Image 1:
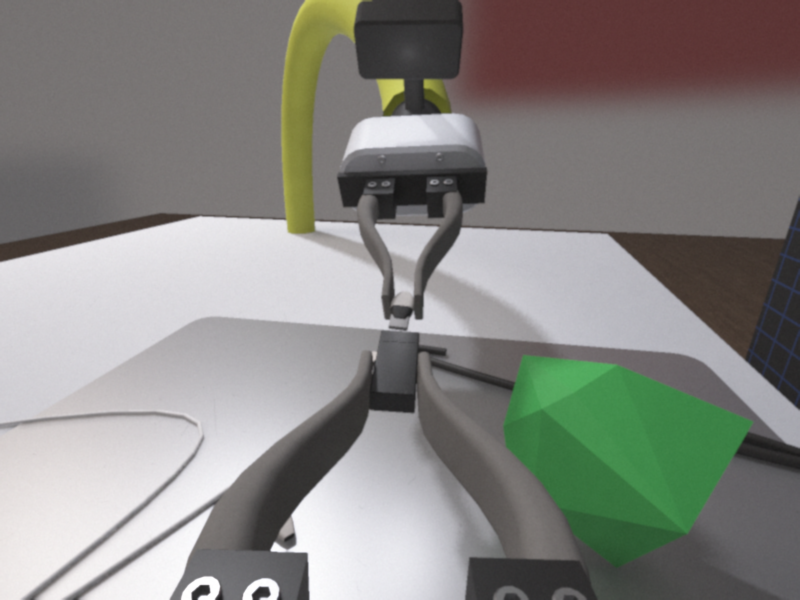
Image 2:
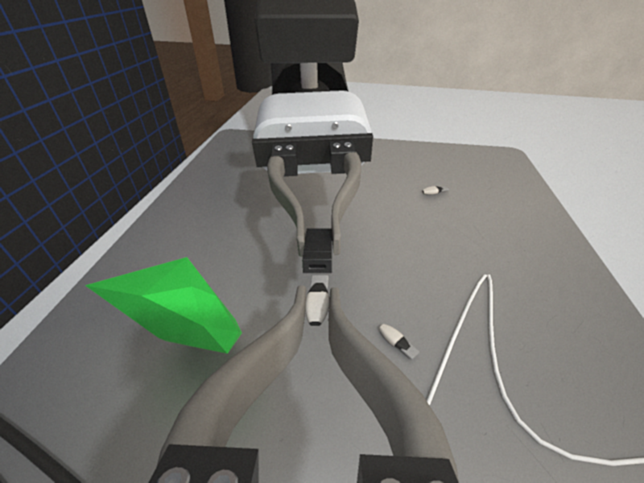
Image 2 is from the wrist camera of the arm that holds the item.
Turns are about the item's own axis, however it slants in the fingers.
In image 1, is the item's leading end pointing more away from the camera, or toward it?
toward
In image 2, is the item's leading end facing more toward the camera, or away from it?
away
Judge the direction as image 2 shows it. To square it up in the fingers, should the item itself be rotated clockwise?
yes
